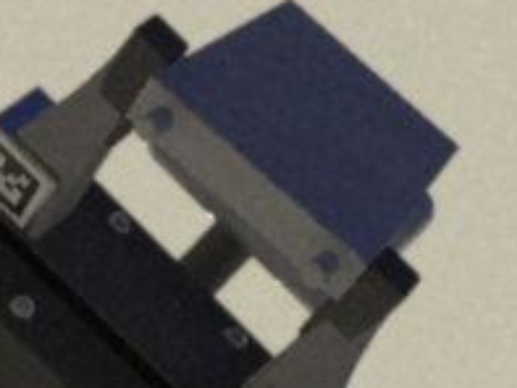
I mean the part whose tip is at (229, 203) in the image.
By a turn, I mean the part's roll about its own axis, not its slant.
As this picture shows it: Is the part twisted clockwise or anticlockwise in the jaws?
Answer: anticlockwise
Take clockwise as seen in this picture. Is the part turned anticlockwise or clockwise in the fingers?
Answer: anticlockwise
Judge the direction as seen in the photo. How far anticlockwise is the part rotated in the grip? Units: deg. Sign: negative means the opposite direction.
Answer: 4
